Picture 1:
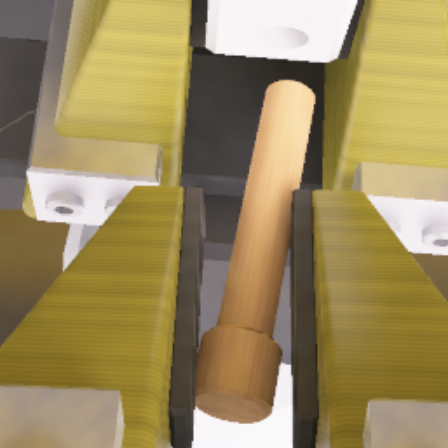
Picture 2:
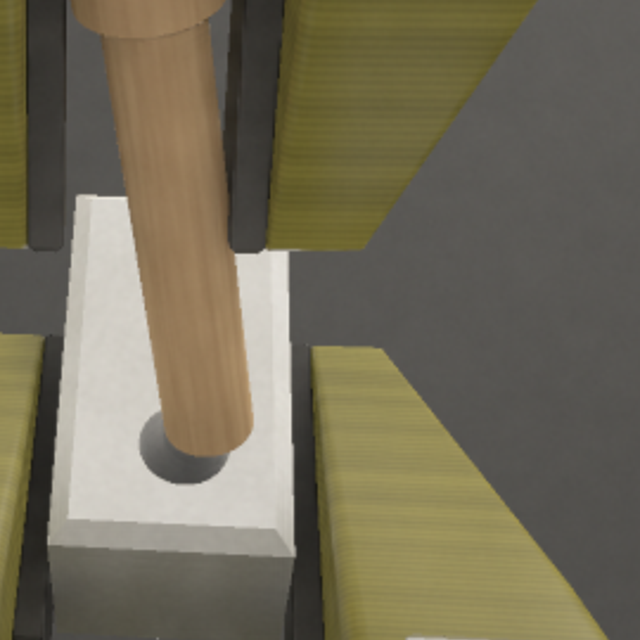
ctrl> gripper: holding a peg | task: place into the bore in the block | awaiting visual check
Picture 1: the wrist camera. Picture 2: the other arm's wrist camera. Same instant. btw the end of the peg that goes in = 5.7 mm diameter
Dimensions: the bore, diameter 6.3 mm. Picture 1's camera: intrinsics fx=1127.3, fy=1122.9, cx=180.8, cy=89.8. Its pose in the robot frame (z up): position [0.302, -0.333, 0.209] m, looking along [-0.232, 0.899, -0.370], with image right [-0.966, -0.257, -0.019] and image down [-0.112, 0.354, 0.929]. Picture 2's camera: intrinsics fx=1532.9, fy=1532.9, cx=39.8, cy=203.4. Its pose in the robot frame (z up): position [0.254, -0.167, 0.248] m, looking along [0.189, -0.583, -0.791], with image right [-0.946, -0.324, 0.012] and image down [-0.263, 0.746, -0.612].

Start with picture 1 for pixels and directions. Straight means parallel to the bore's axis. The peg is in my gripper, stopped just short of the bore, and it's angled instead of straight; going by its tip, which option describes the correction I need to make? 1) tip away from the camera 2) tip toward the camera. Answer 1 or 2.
2
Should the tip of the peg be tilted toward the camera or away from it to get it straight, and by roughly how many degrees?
Toward the camera, 14°
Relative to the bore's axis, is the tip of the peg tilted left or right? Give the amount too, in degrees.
6 deg right
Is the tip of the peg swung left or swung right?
It's swung right.
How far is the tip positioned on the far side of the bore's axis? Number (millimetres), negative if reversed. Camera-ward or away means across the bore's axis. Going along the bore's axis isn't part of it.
2
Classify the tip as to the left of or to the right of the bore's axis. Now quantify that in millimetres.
1 mm right
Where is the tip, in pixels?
(291, 93)
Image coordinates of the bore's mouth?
(282, 38)
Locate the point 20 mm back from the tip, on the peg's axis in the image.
(262, 241)
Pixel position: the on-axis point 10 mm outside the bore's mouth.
(277, 117)
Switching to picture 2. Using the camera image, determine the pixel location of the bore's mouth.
(184, 444)
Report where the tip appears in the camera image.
(209, 427)
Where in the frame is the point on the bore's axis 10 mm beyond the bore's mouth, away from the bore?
(187, 365)
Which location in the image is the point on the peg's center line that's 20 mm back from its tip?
(175, 180)
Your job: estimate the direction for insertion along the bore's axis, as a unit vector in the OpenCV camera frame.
[0.05, 0.62, 0.78]
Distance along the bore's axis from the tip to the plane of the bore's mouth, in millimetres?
6 mm
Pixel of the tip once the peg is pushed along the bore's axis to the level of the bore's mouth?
(206, 472)
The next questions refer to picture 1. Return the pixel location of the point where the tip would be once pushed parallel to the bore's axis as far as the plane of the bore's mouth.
(293, 46)
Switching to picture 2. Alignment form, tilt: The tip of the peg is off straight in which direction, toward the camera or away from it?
The tip is off straight by 14° toward the camera.
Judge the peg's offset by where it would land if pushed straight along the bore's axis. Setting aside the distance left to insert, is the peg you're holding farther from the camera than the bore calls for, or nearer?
Nearer
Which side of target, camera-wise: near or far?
Near.
